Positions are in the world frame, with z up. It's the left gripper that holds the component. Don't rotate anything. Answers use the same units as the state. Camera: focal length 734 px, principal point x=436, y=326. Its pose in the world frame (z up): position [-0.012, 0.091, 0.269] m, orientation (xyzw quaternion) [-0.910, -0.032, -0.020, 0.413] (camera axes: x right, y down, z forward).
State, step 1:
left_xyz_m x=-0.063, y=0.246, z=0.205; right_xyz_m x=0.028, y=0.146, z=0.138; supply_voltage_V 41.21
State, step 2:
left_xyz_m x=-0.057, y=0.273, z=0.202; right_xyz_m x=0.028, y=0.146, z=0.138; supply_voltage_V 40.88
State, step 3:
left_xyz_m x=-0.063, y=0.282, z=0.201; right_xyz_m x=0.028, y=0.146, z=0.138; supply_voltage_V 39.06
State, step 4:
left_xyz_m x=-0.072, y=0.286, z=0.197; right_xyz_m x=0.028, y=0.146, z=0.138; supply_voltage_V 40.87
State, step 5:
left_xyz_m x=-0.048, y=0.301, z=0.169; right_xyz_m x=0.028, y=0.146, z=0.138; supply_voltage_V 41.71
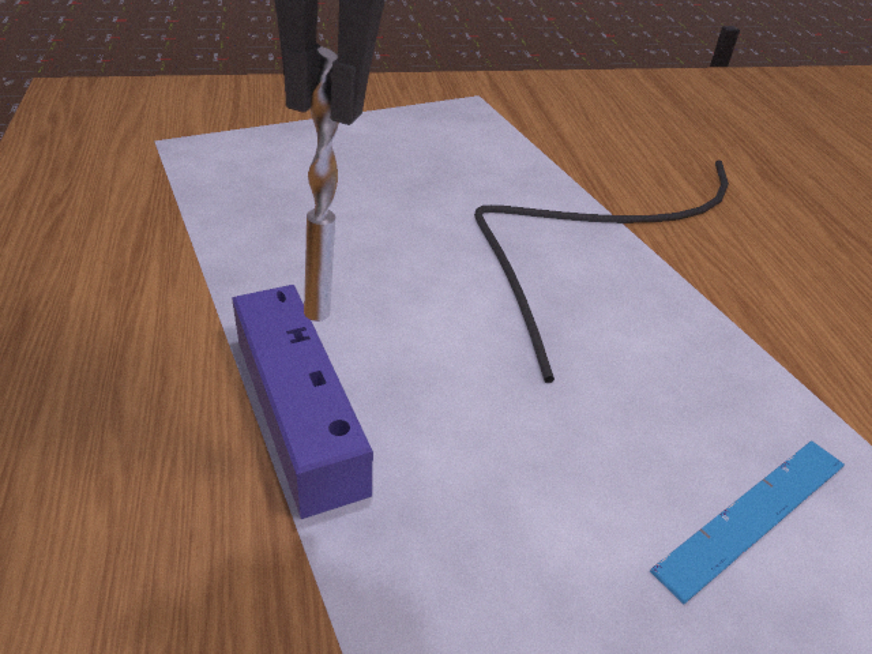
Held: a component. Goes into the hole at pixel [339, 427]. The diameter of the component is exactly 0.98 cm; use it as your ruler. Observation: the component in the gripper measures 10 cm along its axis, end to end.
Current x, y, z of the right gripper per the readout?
x=0.028, y=0.146, z=0.138
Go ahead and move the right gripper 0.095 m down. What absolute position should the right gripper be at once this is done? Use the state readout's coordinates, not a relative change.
x=0.028, y=0.146, z=0.043
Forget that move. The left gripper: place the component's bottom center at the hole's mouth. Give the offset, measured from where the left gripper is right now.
x=0.004, y=0.015, z=-0.082
